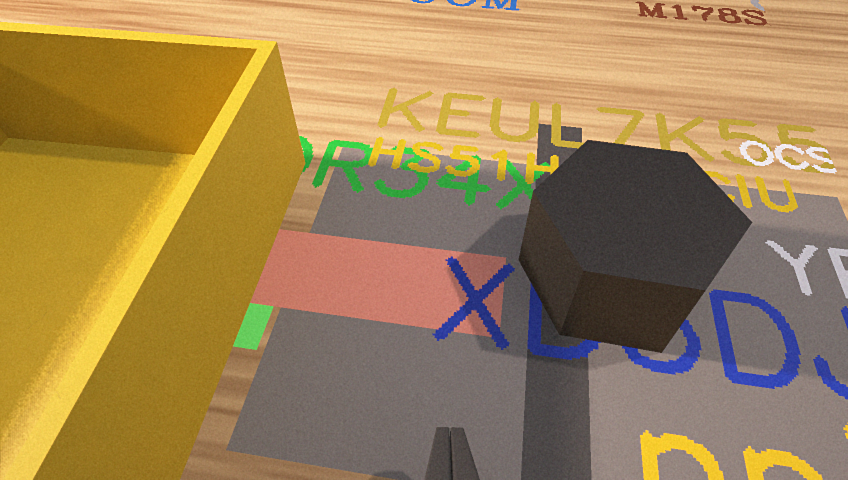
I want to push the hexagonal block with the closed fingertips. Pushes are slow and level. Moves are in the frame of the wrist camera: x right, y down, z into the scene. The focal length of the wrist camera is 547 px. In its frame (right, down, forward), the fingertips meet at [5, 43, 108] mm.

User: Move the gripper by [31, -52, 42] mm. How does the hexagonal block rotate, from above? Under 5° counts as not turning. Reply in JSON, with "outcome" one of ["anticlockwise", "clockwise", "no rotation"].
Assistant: {"outcome": "clockwise"}
